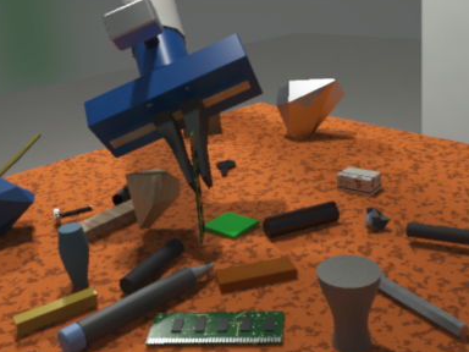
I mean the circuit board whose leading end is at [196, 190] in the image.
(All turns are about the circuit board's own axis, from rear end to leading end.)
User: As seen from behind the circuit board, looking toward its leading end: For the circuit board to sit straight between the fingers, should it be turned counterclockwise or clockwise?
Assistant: clockwise
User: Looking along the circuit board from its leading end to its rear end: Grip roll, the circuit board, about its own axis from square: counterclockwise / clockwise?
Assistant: clockwise
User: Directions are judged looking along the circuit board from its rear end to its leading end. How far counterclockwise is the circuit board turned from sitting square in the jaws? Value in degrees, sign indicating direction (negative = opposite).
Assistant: +18.7
